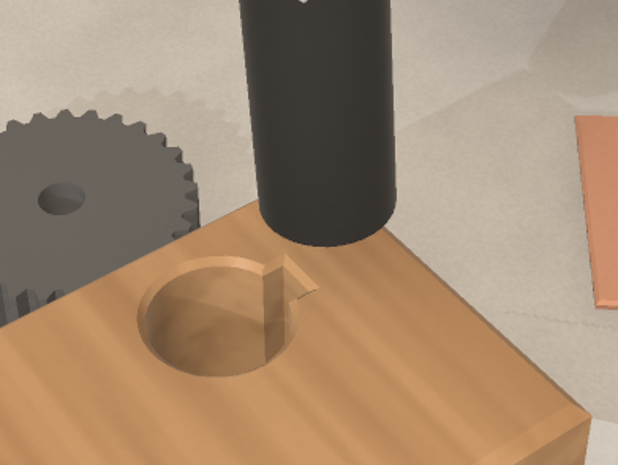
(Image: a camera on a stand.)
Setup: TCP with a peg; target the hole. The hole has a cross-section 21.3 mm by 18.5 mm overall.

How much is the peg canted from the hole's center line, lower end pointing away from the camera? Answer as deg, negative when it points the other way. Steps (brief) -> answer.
If it were straight, the peg would be seen about 46° from end-on
It's seen about 48° from end-on
Its back end leans 48 - 46 = 2° away from the camera, so its lower end points toward the camera
Answer: -2
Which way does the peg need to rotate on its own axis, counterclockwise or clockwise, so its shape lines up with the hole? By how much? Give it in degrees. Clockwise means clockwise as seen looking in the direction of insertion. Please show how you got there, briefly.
Across its lower end, its midline runs from (268, 179) to (388, 220)
Matched to the hole, that would run from (287, 164) to (369, 235)
So it's rolled about 24° counterclockwise
Answer: 24° clockwise
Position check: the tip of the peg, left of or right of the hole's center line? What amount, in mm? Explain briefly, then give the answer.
Lower end at (327, 199), hole at (218, 314)
Gap along the axis ≈ 9.2 mm
Pushed straight in, it lands at (327, 250)
Its miss has a component of 110.5 px right
Scale that way ≈ 7.85 px/mm
Offset = 110.5 / 7.85 = 14.1 mm
Answer: 14.1 mm right
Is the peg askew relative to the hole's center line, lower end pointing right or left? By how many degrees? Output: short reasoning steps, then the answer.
Lower end at (327, 199)
20 mm back along its center line: (319, 74)
If it were straight, that would be at (327, 77)
The difference has a component of 8.4 px left
At about 8.44 px/mm, that's 8.4 / 8.44 = 1.0 mm
Its back end leans asin(1.0 / 20) = 3° that way, so its lower end points right
Answer: 3° right
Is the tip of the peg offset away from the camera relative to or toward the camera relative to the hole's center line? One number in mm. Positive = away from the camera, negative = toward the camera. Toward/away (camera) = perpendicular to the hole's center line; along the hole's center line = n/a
+10.7
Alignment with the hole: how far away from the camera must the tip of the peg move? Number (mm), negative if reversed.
-10.7
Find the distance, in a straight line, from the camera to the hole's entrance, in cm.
21.4 cm
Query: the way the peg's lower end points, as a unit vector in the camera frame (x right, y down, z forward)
[0.10, 0.79, 0.61]
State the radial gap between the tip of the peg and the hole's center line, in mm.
17.7
